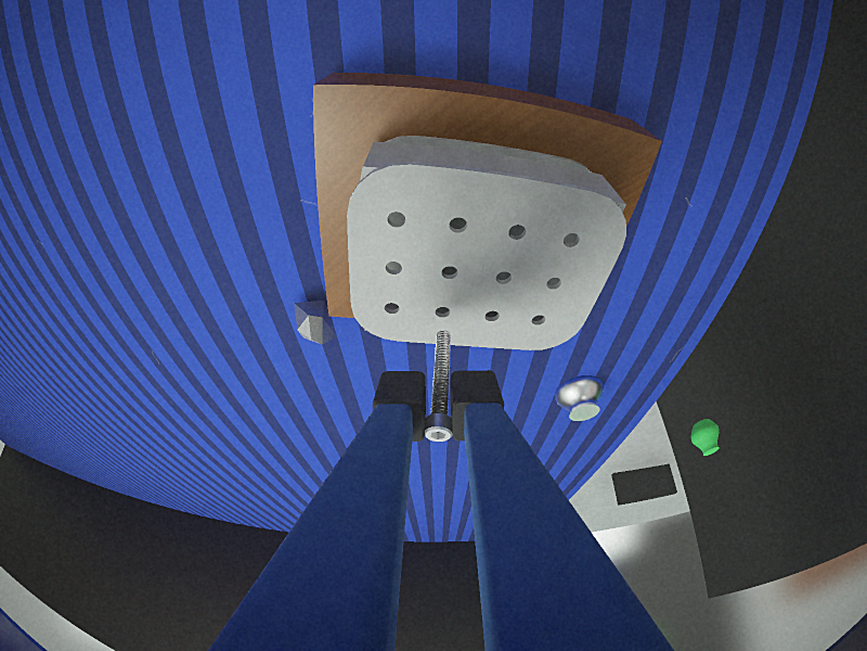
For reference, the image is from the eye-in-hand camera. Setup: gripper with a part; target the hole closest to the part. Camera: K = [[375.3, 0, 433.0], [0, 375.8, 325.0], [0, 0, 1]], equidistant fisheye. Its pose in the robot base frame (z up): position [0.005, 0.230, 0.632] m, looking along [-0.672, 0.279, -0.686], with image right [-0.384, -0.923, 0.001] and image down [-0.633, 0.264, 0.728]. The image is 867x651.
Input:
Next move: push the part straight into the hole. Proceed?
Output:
Not yet. Tilt the part's back end 3° right and 4° away from the camera, pivoting on its tip. Then slide it straight in.
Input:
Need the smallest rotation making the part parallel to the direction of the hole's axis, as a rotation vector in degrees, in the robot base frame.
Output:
[1, -5, 0]
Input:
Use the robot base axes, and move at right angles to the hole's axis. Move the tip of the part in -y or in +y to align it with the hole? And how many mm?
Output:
0 mm
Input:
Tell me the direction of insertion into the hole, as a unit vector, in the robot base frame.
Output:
[0.00, 0.00, -1.00]
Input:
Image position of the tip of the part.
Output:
(443, 334)
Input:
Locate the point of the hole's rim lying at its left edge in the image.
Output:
(435, 312)
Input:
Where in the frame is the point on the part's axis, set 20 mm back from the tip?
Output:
(440, 393)
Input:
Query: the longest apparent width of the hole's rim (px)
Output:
15
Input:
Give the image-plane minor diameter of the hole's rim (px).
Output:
11
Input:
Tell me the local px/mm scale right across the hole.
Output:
3.4
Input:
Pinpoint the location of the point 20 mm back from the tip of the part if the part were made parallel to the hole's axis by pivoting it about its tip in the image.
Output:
(445, 396)
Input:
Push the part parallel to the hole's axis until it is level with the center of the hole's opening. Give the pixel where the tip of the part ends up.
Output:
(442, 312)
